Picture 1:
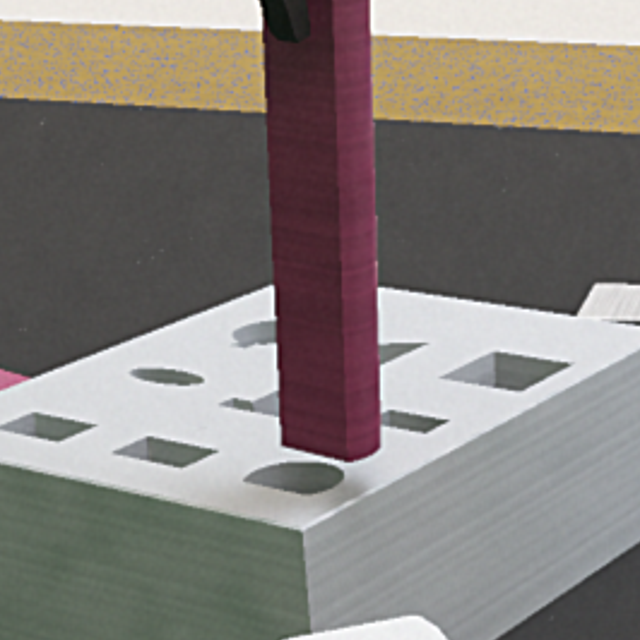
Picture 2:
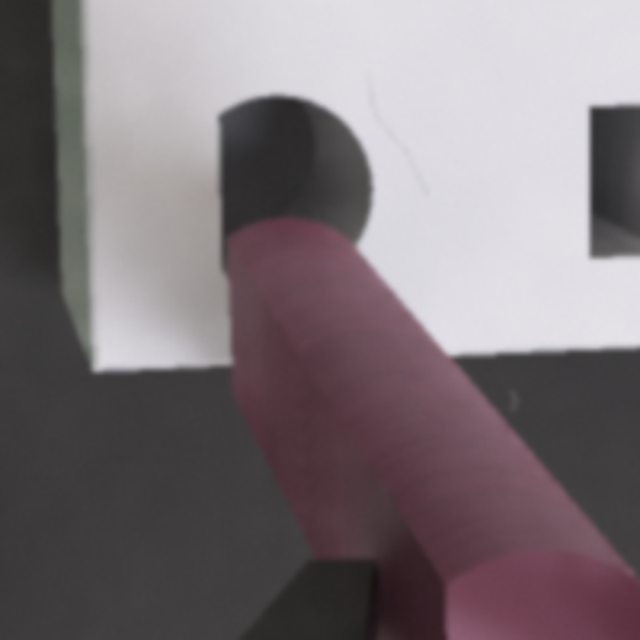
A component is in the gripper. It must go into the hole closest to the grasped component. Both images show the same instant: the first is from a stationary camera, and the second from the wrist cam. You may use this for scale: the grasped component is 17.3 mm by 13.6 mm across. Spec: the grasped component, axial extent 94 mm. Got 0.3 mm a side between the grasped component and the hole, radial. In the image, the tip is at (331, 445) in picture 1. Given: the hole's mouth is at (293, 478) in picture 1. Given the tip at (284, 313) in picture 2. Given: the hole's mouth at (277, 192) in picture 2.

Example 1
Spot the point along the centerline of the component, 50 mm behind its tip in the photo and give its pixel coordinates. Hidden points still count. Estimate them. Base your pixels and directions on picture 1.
(321, 163)
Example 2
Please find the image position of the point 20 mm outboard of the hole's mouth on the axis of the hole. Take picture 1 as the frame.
(284, 371)
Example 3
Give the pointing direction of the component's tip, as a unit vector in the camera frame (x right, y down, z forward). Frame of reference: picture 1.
[-0.01, 0.93, 0.36]
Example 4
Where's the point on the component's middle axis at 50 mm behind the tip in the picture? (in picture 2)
(389, 473)
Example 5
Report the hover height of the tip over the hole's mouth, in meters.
0.0081 m
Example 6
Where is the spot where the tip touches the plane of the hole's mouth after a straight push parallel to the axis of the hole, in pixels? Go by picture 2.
(271, 297)
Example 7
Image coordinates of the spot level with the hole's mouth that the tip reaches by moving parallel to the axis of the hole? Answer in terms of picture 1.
(334, 489)
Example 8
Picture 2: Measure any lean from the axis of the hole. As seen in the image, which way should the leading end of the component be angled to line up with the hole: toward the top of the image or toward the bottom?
bottom
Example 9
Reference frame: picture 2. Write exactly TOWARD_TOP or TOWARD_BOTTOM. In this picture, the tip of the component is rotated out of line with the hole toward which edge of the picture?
TOWARD_TOP
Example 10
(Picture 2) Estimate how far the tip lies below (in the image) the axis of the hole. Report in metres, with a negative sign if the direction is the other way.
+0.0097
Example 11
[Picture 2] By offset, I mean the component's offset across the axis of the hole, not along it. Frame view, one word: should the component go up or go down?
up
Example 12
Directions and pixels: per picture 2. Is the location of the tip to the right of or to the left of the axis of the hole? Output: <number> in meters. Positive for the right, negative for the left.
-0.0006
